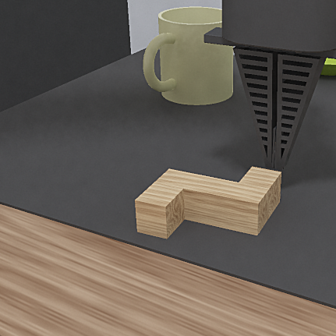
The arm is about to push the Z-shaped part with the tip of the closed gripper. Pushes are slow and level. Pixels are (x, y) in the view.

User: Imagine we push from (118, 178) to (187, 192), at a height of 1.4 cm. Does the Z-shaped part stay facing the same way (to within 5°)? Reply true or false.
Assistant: true
